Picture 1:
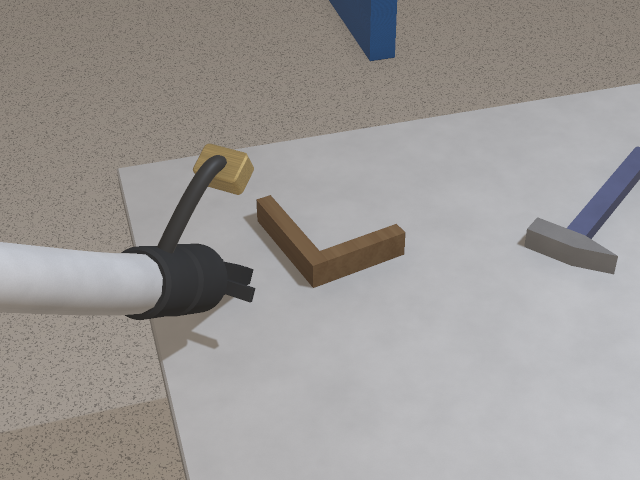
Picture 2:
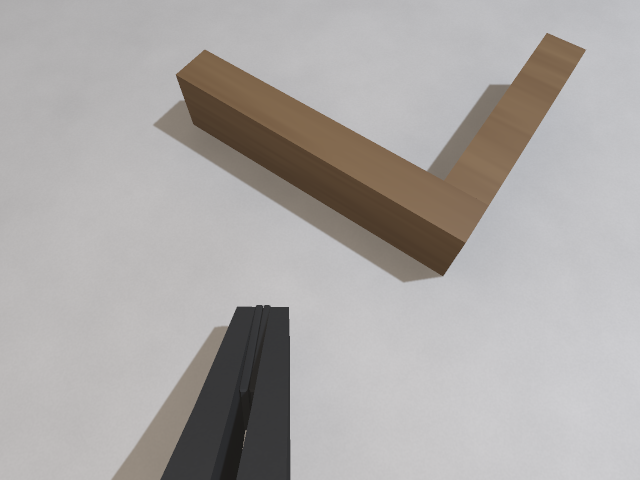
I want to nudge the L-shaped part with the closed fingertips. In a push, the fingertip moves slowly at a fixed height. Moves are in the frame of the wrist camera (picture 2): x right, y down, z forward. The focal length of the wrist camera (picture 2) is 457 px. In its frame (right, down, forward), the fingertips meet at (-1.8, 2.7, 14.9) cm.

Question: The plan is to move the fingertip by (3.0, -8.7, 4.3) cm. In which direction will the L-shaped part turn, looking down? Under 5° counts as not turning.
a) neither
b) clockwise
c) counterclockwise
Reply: b

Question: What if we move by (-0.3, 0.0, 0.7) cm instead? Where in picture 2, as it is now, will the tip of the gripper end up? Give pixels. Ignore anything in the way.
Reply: (258, 319)
